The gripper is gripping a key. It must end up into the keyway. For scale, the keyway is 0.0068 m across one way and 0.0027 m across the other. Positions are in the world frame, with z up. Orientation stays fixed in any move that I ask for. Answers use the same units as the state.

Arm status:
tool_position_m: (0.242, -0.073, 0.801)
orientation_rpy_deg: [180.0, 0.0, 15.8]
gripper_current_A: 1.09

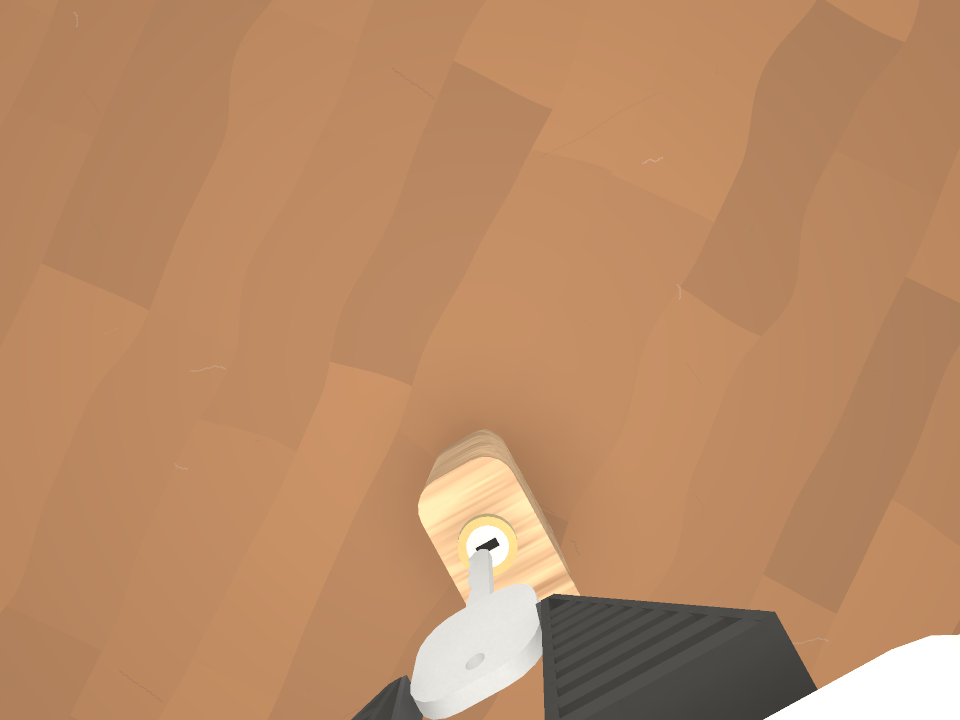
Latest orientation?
[180.0, 0.0, 15.8]
